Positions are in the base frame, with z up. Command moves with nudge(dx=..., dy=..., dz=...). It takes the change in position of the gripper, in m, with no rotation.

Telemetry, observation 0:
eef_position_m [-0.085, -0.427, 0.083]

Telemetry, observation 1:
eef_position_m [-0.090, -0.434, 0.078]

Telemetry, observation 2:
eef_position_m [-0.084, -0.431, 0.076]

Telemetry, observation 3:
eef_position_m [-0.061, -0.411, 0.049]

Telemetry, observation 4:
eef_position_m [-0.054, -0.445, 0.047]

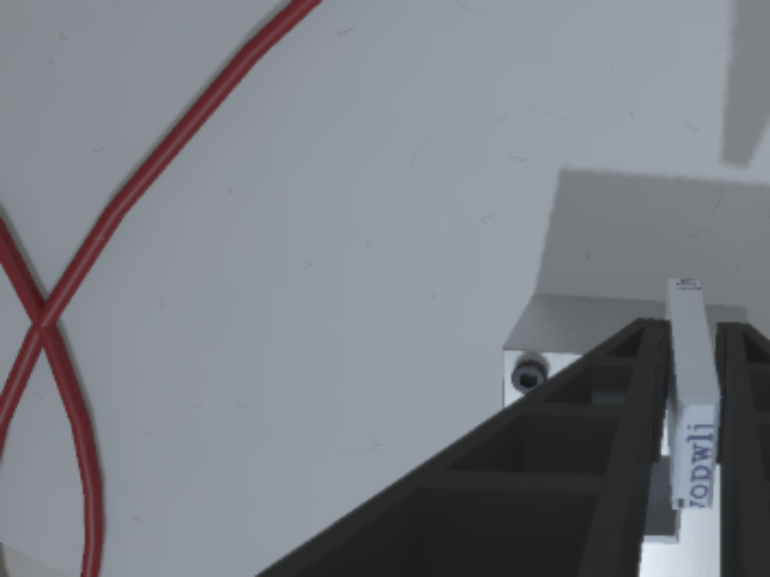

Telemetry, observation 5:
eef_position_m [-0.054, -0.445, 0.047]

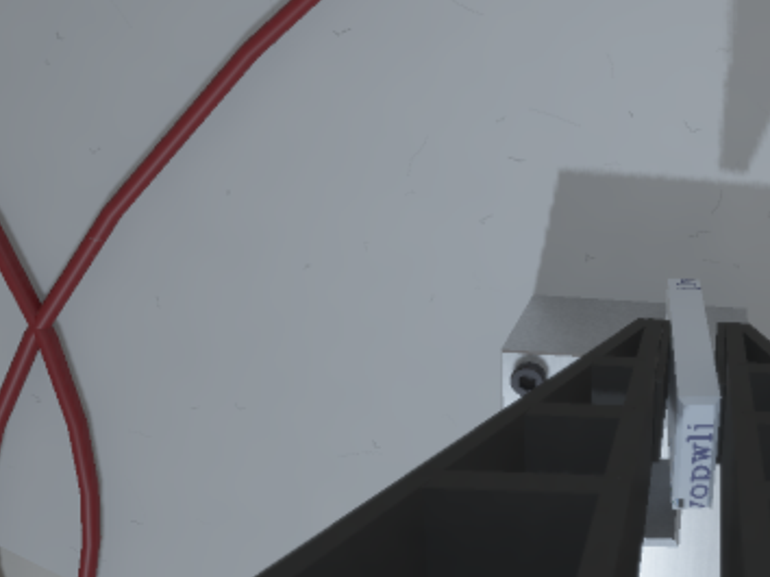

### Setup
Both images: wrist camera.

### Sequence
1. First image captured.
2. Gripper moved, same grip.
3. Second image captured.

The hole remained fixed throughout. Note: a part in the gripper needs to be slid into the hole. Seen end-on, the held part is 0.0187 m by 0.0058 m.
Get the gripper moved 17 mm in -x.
nudge(dx=-0.017, dy=0.000, dz=0.000)
